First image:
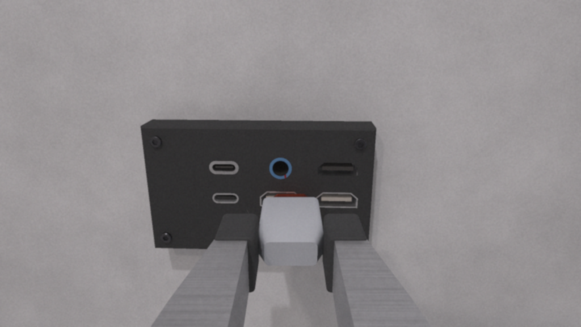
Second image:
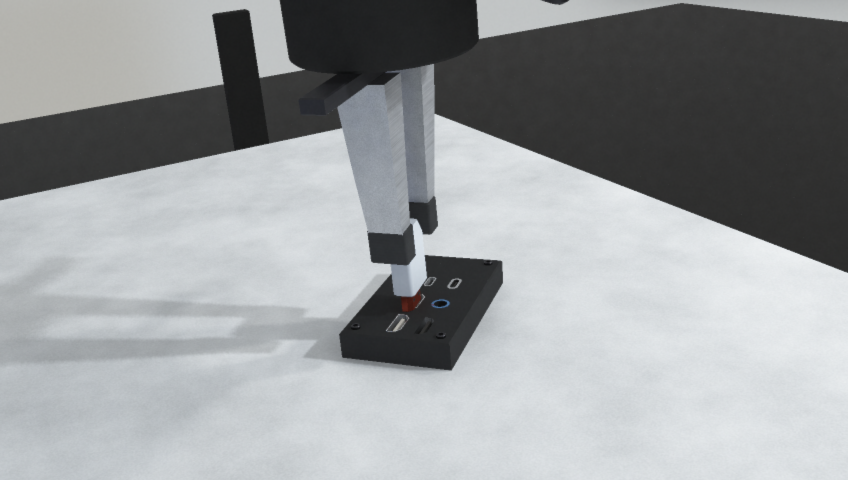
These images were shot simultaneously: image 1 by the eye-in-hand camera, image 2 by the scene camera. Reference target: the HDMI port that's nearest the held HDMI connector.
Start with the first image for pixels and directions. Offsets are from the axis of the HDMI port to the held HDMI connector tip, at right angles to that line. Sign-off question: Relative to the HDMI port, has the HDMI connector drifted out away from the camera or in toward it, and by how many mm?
In toward the camera, 0.8 mm
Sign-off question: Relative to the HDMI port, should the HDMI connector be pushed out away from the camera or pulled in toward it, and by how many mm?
Out away from the camera, 0.8 mm
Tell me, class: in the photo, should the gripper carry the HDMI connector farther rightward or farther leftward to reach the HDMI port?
It should carry it farther leftward.
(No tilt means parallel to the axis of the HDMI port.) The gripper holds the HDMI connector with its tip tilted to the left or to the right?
The tip is tilted to the left.
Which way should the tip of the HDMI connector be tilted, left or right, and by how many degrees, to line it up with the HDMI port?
Right, 2 degrees
